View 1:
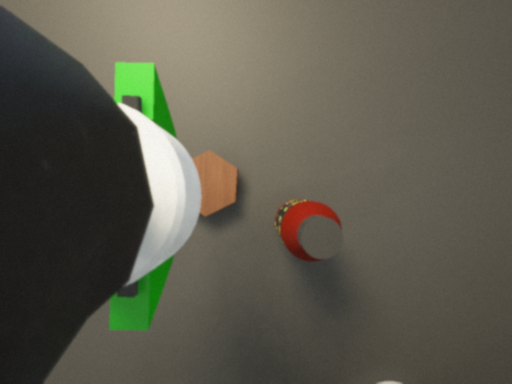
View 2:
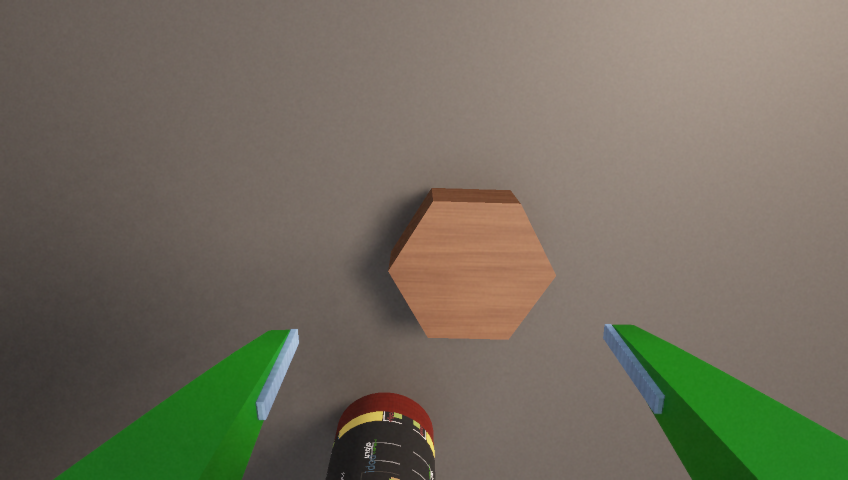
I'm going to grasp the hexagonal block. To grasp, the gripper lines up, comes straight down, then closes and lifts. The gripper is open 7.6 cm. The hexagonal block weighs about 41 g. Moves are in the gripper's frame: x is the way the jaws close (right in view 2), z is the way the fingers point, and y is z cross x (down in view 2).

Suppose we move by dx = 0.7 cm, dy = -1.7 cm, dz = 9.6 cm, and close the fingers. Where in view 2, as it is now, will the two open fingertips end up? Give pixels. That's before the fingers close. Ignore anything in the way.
[362, 185] and [547, 183]

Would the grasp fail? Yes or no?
Yes
